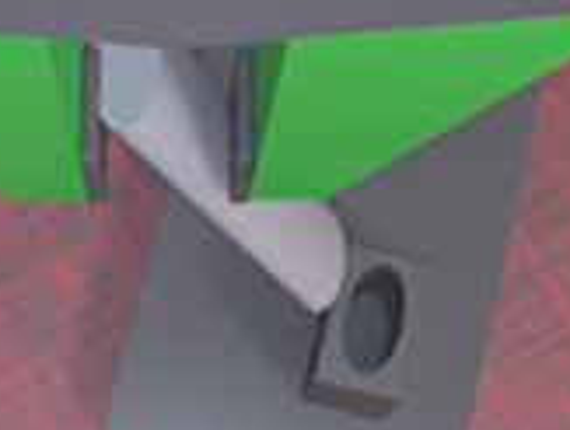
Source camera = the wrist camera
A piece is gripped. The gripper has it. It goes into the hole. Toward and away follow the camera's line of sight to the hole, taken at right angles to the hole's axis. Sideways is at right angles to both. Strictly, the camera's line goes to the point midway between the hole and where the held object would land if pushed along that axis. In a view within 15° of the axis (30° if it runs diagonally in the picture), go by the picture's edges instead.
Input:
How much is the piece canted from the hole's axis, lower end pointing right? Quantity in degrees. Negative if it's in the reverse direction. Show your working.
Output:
Lower end at (317, 257)
50 mm back along its center line: (140, 75)
If it were straight, that would be at (376, 113)
The difference has a component of 231.6 px left
At about 10.95 px/mm, that's 231.6 / 10.95 = 21.2 mm
Its back end leans asin(21.2 / 50) = 25° that way, so its lower end points right
Answer: 25
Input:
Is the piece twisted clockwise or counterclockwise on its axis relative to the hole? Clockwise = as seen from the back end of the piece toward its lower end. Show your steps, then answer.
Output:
Across its lower end, its midline runs from (291, 261) to (344, 253)
Matched to the hole, that would run from (292, 254) to (343, 260)
So it's rolled about 14° counterclockwise
Answer: Counterclockwise
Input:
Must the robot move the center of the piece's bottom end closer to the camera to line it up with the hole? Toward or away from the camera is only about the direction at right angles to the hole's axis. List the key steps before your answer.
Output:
Lower end at (317, 257), hole at (374, 318)
Gap along the axis ≈ 3.4 mm
Pushed straight in, it lands at (314, 264)
Its miss has a component of 20.9 px farther from the camera
Scale that way ≈ 7.73 px/mm
Offset = 20.9 / 7.73 = 2.7 mm
Answer: Yes
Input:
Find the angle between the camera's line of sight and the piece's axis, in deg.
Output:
28 degrees
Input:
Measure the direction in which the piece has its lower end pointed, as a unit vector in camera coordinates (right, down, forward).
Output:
[0.42, 0.28, 0.86]
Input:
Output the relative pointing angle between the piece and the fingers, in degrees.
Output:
26 degrees
